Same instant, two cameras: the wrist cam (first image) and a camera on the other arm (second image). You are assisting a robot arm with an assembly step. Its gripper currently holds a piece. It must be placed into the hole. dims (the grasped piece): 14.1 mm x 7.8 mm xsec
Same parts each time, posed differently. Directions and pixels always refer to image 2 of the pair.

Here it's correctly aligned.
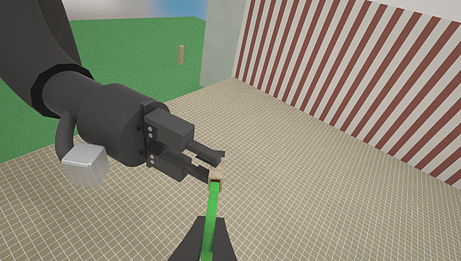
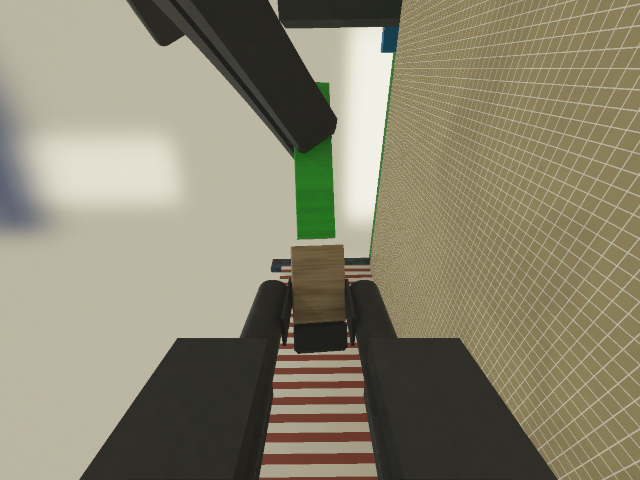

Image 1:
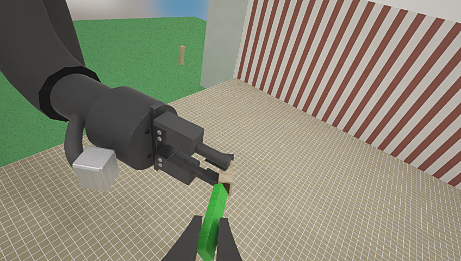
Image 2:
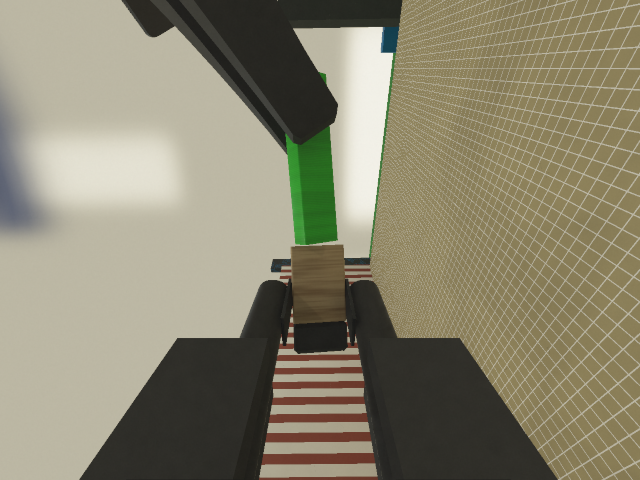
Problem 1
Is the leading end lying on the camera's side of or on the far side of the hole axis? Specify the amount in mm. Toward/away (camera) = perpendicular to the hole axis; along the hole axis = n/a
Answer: camera's side, 3 mm

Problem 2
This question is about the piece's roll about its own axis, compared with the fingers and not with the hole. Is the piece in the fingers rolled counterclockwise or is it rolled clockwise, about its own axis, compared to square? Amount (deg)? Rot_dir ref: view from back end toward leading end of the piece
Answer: counterclockwise, 28.6°

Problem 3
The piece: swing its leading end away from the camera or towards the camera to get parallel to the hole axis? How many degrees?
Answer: towards, 7.5°

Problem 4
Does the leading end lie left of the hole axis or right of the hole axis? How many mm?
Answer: 0 mm

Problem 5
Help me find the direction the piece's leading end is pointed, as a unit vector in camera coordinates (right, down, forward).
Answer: [0.08, 0.99, 0.10]

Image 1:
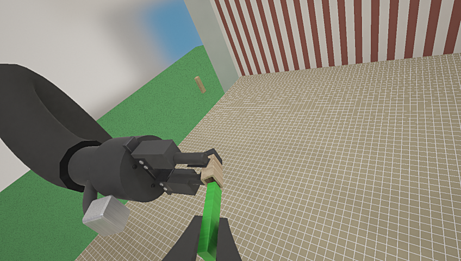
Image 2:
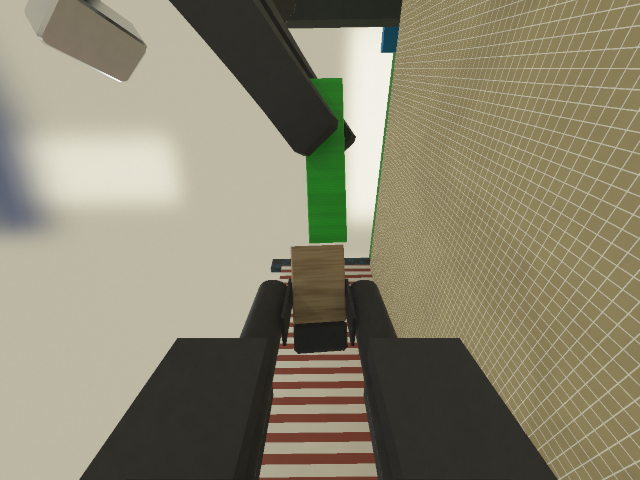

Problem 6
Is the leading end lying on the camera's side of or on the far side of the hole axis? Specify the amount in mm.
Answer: far side, 1 mm

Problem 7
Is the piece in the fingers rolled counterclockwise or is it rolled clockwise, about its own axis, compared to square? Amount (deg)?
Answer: counterclockwise, 28.8°

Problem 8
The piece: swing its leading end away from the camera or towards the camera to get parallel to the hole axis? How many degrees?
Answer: towards, 5.6°

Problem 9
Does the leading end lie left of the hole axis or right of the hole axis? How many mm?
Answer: right, 4 mm

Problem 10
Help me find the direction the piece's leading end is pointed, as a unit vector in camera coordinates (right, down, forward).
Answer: [0.04, 1.00, 0.07]

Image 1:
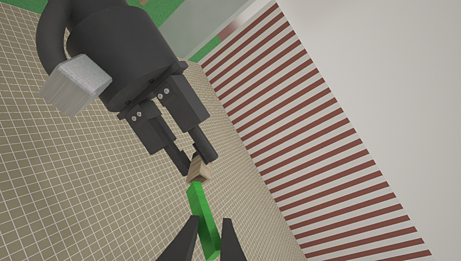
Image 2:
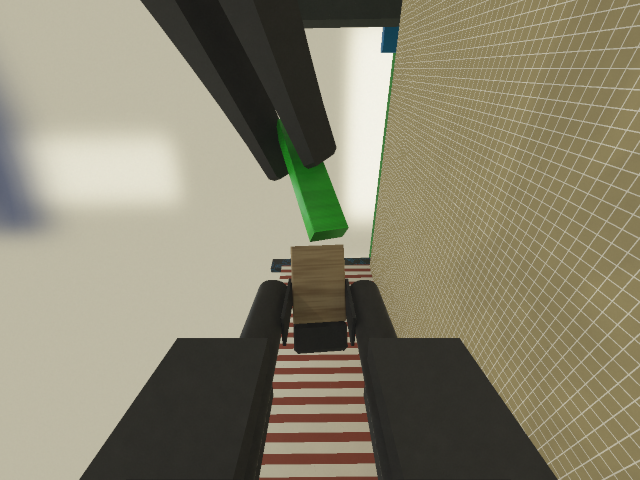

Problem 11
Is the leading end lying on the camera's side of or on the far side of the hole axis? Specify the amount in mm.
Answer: 0 mm

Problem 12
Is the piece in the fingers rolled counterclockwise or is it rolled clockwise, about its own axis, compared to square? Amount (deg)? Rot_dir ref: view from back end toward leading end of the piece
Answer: clockwise, 28.0°

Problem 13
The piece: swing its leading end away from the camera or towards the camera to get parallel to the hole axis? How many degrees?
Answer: away, 20.9°

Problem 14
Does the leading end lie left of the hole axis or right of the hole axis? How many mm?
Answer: right, 5 mm

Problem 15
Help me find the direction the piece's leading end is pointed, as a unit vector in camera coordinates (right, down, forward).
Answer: [0.29, 0.88, -0.37]

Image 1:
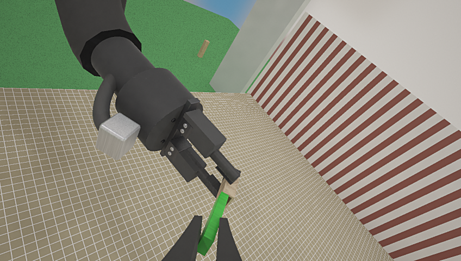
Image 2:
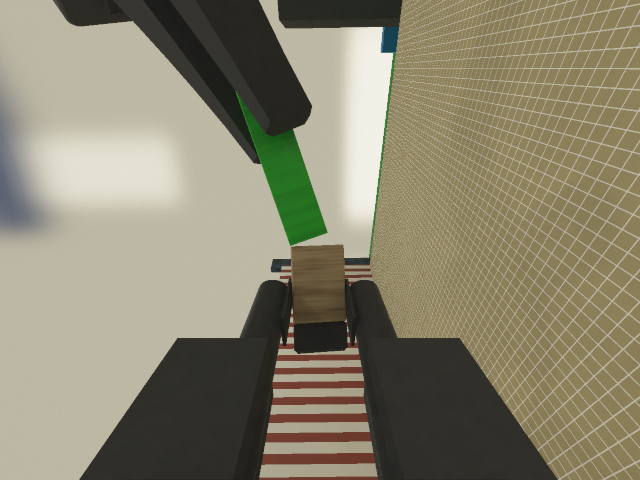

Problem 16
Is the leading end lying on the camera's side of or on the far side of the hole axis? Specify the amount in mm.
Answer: camera's side, 4 mm

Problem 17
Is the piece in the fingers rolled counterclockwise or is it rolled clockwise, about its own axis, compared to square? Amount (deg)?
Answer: clockwise, 22.7°

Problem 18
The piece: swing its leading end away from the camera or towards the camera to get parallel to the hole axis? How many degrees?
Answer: towards, 7.2°

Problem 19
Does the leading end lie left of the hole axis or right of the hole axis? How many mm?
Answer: left, 3 mm

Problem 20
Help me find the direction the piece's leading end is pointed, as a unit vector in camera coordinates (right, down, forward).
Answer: [0.32, 0.94, 0.10]

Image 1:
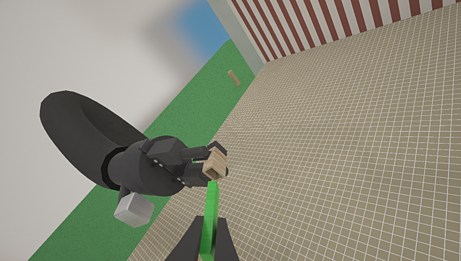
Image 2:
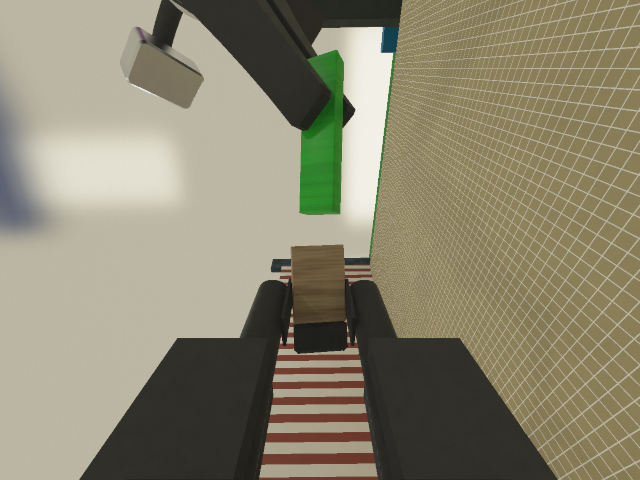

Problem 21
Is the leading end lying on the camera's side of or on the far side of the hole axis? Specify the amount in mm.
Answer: 0 mm

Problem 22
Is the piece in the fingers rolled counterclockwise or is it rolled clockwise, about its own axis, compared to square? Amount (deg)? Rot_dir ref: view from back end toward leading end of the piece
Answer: counterclockwise, 13.9°

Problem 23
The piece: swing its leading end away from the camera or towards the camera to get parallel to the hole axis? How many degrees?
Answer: towards, 1.4°

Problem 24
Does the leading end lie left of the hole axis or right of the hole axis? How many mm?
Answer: right, 2 mm

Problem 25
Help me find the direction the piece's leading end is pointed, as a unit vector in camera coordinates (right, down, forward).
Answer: [-0.02, 1.00, 0.00]
